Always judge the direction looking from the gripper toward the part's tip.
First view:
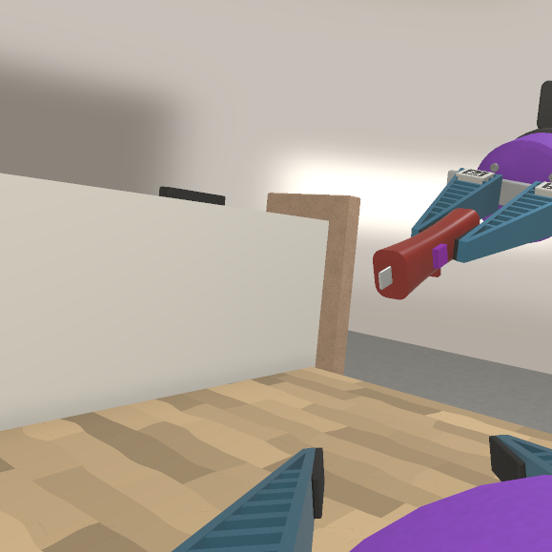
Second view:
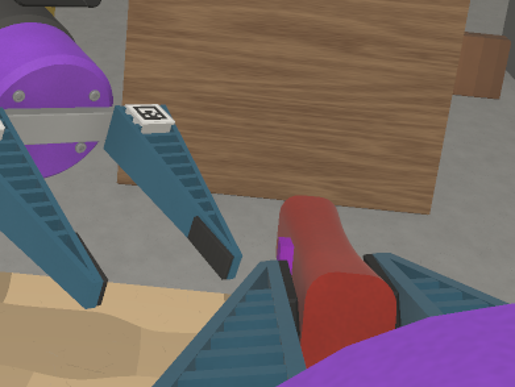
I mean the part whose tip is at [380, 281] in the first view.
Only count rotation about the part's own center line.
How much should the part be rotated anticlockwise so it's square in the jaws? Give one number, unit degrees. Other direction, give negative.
10
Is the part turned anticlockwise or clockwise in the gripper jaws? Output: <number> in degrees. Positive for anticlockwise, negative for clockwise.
-10
